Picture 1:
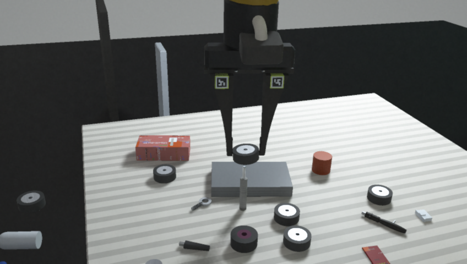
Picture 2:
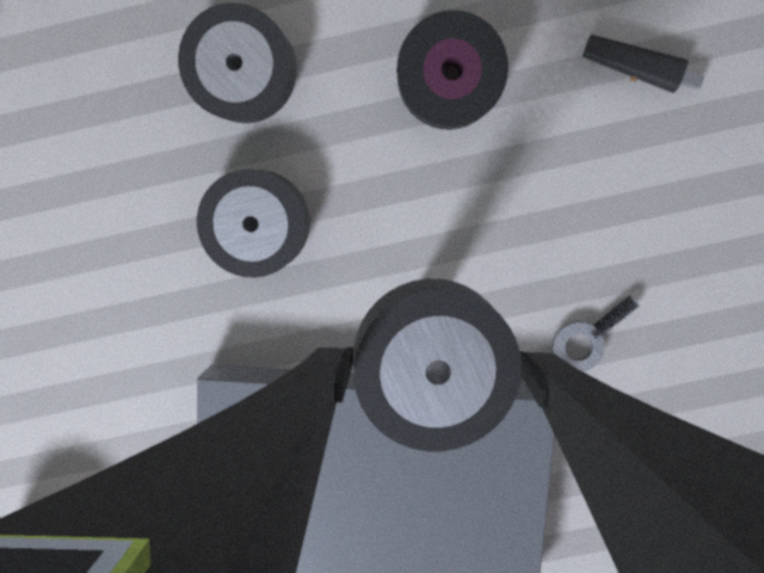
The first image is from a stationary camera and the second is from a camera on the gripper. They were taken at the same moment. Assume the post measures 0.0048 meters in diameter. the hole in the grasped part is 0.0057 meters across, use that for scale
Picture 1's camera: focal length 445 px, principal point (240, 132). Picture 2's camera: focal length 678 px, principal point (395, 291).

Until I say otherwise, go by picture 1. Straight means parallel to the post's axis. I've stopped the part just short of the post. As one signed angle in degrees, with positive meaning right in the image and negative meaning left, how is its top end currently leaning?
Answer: -5°
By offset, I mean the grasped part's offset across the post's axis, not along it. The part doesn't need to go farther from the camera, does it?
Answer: Yes, it does.
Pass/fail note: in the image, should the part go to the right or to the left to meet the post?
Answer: To the left
